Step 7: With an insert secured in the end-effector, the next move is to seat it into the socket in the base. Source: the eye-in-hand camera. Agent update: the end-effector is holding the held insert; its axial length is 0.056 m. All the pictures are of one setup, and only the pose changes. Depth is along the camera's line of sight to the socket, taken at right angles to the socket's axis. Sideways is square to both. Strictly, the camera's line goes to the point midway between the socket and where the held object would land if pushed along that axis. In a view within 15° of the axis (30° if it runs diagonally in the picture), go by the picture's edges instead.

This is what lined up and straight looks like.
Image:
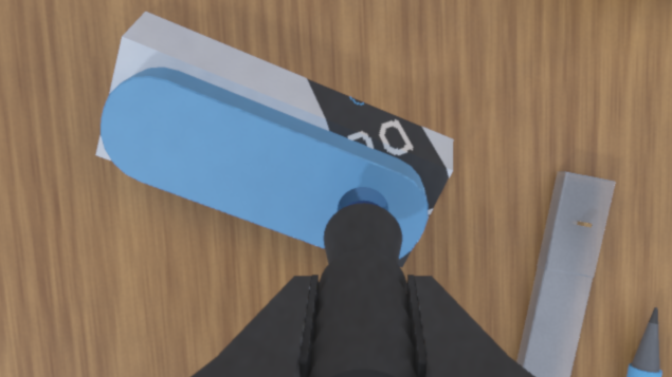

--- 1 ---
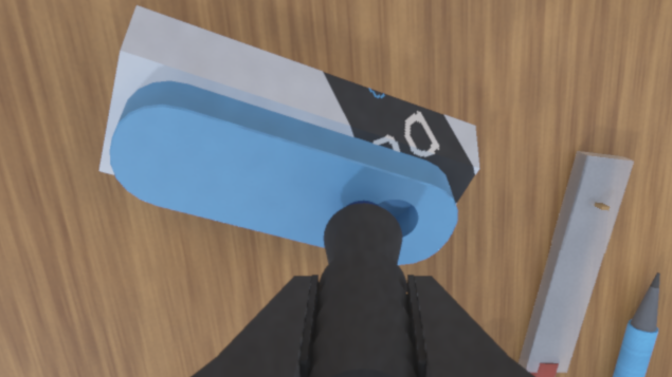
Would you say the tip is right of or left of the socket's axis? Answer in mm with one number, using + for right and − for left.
-6.2
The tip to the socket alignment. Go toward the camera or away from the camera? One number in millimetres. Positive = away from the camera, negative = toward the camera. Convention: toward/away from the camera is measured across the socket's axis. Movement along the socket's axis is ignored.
+2.0
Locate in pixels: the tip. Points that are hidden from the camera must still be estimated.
(362, 223)
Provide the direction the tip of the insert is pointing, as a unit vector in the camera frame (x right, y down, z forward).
[0.00, -0.46, 0.89]
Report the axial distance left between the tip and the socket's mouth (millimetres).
1.5

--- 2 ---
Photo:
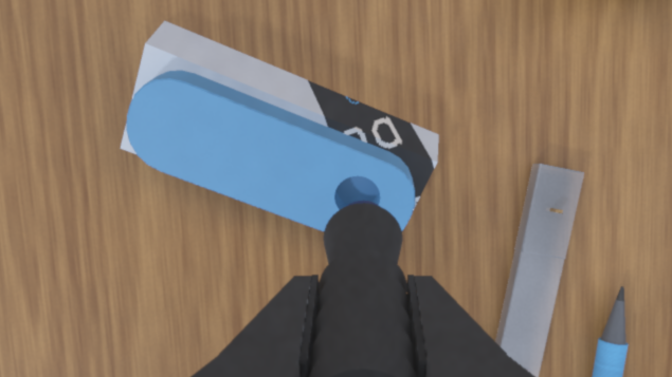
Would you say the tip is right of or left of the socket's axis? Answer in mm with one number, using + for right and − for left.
+1.3
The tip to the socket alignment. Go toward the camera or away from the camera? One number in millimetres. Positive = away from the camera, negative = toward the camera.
+4.0
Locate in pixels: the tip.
(362, 223)
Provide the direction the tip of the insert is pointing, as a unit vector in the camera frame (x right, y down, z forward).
[0.00, -0.46, 0.89]
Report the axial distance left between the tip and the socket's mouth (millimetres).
23.2

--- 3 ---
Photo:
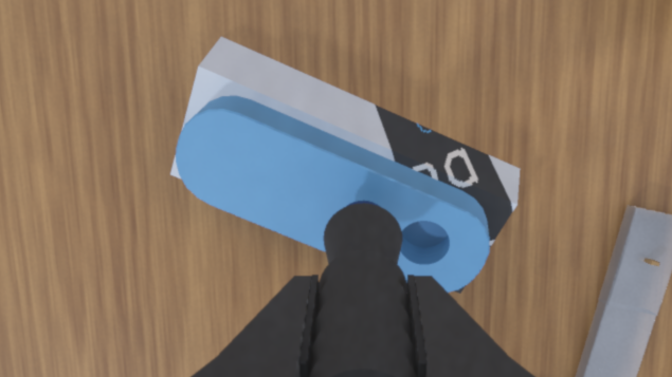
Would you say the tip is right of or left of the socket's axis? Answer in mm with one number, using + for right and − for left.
-13.6
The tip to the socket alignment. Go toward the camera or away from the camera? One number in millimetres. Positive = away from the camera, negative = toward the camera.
+5.9
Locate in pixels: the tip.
(362, 223)
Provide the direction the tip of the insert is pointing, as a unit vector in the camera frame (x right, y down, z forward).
[0.00, -0.46, 0.89]
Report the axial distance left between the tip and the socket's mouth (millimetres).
5.0

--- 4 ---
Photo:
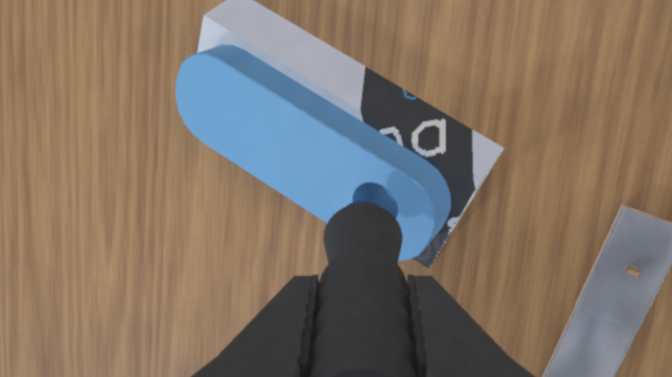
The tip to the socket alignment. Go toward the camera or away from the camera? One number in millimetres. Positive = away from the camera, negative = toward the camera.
+1.3
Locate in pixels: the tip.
(362, 223)
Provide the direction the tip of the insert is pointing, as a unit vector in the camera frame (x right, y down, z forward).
[0.00, -0.46, 0.89]
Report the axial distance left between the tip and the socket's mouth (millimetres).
8.7

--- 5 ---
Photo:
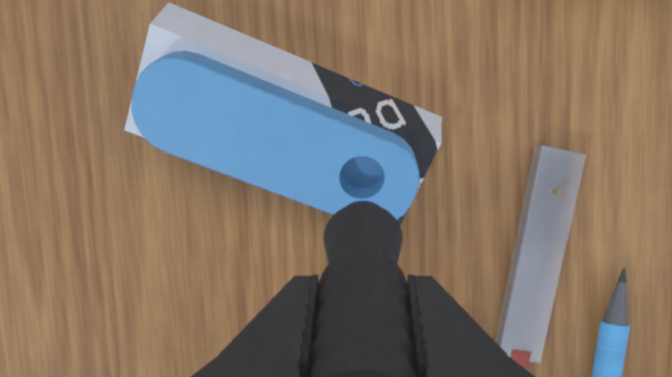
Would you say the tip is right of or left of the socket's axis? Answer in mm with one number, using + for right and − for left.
0.0
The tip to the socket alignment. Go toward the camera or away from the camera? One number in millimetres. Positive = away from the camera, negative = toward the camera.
-0.2
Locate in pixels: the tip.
(362, 223)
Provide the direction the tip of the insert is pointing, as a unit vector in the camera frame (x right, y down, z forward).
[0.00, -0.46, 0.89]
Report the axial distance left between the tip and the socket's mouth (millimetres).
26.0
